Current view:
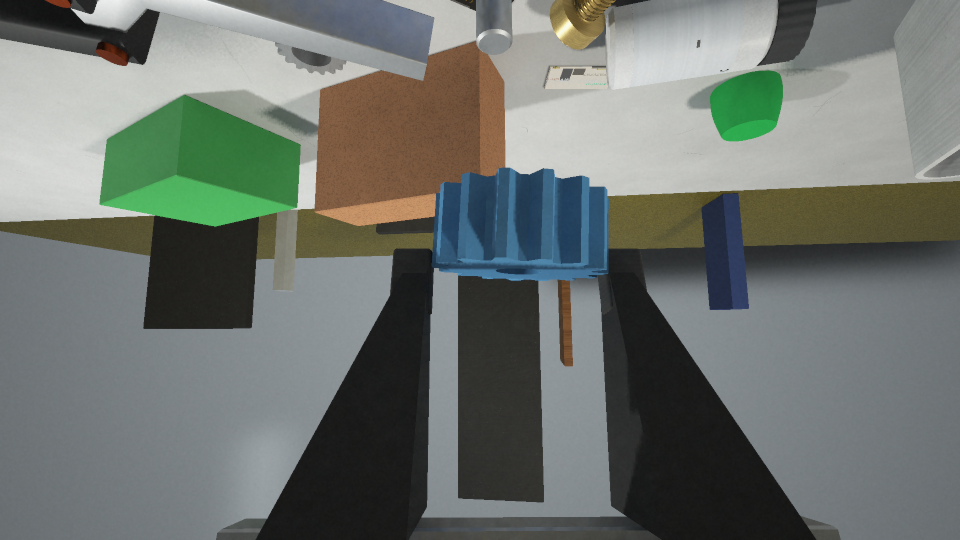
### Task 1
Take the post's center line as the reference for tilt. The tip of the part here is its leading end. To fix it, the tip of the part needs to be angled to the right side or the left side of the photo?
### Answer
It needs to be angled to the left side.
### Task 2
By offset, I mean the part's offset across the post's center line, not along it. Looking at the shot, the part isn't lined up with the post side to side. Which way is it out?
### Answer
Right
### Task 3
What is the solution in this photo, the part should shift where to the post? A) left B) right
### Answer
A
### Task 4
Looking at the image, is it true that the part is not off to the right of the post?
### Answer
No
